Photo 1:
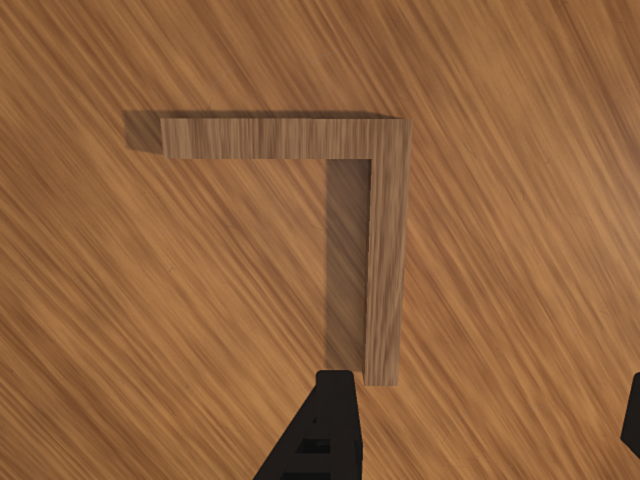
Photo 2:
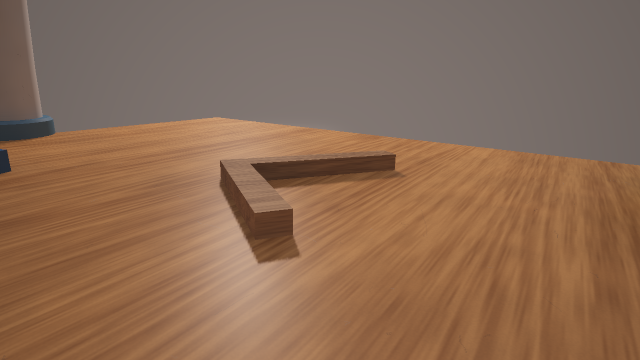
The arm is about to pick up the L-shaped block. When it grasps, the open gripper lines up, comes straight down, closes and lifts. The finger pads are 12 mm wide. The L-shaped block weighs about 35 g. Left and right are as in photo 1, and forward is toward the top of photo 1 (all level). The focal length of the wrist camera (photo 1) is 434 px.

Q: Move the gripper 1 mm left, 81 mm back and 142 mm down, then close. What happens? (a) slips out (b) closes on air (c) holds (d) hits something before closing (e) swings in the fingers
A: c
